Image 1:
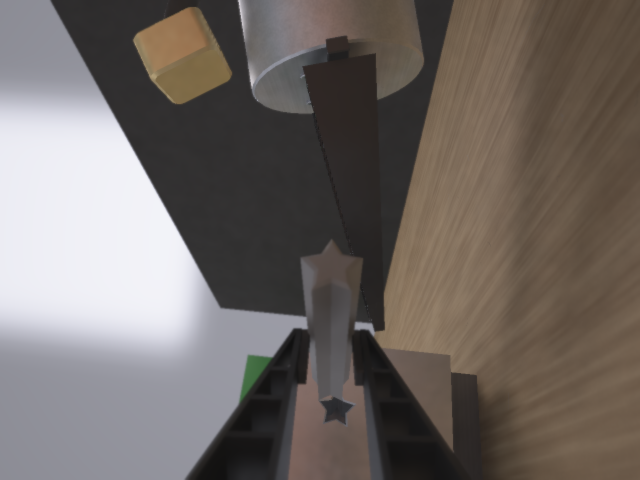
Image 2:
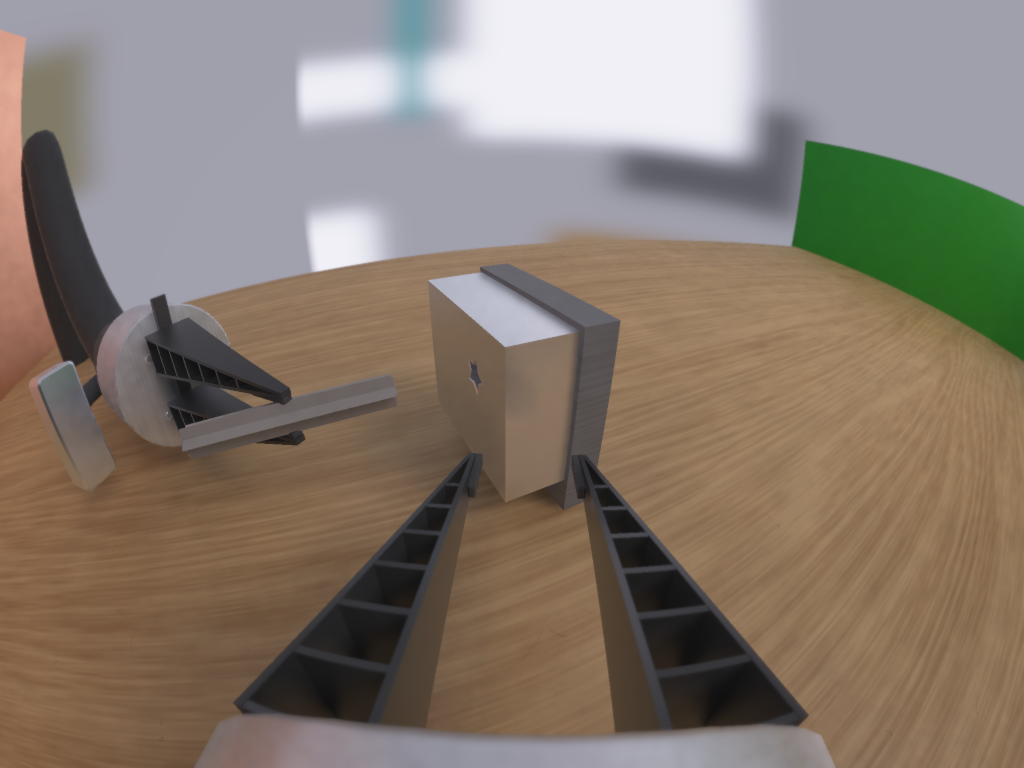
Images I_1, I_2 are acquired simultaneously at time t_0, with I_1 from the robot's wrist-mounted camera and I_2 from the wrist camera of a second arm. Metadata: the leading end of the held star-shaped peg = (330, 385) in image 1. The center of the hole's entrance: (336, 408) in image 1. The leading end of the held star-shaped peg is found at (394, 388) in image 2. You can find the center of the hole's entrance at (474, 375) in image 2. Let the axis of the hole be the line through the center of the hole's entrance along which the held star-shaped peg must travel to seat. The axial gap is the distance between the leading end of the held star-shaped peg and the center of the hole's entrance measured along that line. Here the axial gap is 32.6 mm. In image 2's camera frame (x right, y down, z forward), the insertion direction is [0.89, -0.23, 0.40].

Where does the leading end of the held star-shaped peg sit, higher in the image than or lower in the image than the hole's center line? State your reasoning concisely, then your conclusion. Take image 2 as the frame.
Tip at (394, 388), hole at (474, 375)
Gap along the axis ≈ 32.6 mm
Pushed straight in, it lands at (473, 369)
Its miss has a component of 5.7 px up in the image
Scale that way ≈ 2.49 px/mm
Offset = 5.7 / 2.49 = 2.3 mm
=> higher
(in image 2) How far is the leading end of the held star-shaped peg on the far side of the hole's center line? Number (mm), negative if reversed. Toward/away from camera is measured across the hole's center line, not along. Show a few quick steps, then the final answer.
Image 2: tip at (394, 388), hole at (474, 375)
Image 1: tip at (330, 385), hole at (336, 408)
Let g be the gap along the axis, d the offset away from image 2's camera, and s the offset downward in image 2
s ≈ -2.3 mm
In image 2 it looks 30.5 mm out along the axis: 0.95 g + 0.32 d = 30.5
In image 1 it looks 7.7 mm out along the axis: 0.23 g - 0.85 d + 0.47 s = 7.7
Solving: g = 32.6 mm, d = -1.5 mm
=> -1.5
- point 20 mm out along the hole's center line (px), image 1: (337, 395)
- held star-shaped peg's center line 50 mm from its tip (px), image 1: (330, 331)
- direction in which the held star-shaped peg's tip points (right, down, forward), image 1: [0.03, 0.54, 0.84]
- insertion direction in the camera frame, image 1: [0.03, 0.54, 0.84]
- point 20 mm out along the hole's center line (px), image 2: (426, 386)
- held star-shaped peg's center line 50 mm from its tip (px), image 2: (267, 420)
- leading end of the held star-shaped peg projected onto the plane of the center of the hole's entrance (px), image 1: (330, 407)
